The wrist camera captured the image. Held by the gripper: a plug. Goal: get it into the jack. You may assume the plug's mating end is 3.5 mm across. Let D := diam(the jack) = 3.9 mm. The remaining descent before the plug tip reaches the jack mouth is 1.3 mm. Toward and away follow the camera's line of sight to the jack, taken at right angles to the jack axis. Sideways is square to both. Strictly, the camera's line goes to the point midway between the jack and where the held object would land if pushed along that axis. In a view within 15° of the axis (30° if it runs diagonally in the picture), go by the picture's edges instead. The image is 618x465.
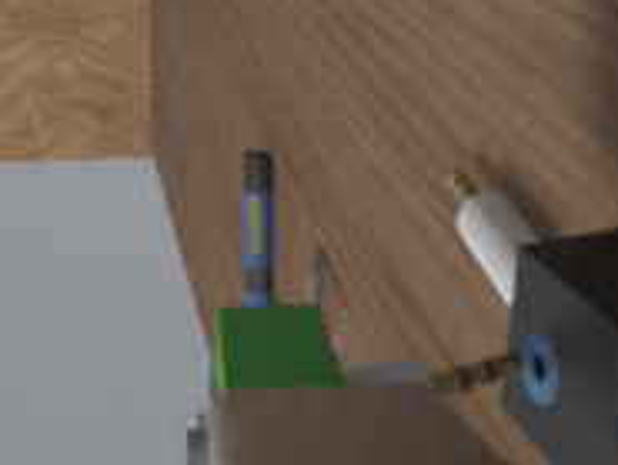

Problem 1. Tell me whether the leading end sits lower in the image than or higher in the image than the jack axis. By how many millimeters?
higher, 1 mm
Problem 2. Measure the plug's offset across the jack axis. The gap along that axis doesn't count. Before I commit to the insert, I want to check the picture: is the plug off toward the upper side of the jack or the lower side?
It's off toward the upper side in the picture.
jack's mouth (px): [539, 368]
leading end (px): [520, 361]
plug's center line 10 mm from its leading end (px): [448, 383]
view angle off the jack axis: 63°
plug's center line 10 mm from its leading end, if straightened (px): [448, 375]
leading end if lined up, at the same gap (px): [529, 370]
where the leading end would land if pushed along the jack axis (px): [529, 359]
